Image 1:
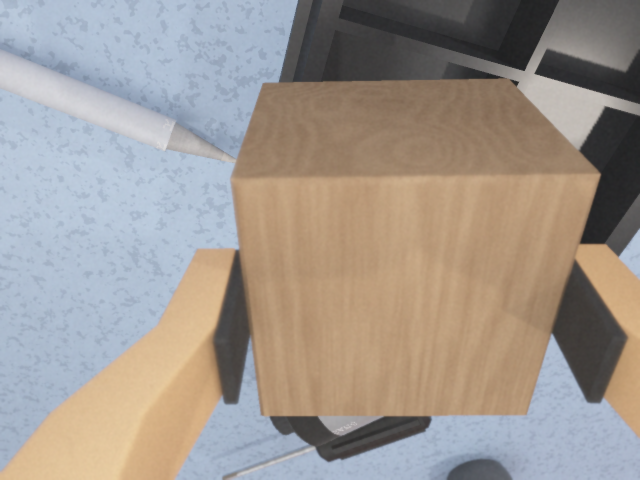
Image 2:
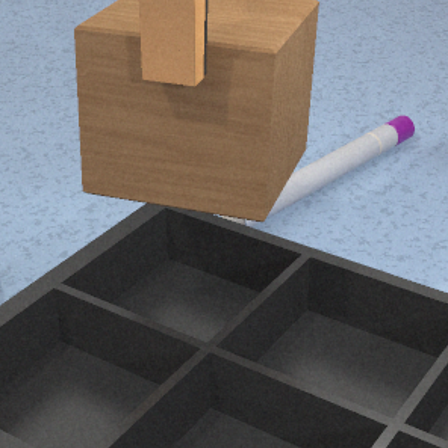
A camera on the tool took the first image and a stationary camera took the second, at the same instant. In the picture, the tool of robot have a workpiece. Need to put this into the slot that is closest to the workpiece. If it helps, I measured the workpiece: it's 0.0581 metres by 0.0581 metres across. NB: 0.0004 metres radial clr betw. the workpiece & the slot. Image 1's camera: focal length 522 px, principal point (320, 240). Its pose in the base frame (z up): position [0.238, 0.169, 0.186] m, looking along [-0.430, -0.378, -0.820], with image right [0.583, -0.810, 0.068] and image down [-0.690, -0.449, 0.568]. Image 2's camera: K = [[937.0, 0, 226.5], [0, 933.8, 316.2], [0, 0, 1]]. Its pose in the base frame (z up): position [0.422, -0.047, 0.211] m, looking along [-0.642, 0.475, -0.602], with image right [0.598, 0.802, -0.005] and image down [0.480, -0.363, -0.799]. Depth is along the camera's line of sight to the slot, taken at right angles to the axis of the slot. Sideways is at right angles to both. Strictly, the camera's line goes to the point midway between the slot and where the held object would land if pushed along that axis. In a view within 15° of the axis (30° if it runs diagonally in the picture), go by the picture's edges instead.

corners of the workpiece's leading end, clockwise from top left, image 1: (267, 85), (502, 81), (470, 270), (281, 271)
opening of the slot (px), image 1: (396, 146)
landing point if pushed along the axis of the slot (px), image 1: (363, 139)
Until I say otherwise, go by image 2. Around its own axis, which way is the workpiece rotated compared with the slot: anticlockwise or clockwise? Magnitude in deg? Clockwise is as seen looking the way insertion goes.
anticlockwise, 17°
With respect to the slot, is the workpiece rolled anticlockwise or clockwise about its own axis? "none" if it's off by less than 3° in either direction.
anticlockwise
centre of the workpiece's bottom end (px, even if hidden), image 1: (379, 187)
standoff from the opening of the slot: 31.9 mm
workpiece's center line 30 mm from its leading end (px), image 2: (202, 82)
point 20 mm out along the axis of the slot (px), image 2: (181, 217)
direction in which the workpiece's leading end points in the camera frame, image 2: [-0.04, 0.84, 0.54]
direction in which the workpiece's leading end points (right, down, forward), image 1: [0.01, -0.55, 0.83]
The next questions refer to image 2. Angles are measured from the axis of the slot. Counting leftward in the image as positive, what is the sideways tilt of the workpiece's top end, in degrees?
-3°
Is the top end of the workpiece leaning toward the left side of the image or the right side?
Right side
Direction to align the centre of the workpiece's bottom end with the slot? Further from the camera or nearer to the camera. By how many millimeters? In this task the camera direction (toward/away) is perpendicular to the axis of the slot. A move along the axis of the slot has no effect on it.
nearer, 9.1 mm
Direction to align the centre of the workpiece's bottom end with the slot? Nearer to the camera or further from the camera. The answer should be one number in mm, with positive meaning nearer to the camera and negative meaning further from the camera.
9.1
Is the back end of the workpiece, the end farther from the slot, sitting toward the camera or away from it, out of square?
Away from it
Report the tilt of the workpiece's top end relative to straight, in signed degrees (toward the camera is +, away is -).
-4°
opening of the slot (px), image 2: (183, 268)
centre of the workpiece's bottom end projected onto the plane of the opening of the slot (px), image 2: (202, 253)
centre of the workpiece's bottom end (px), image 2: (200, 171)
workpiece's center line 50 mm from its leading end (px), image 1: (401, 311)
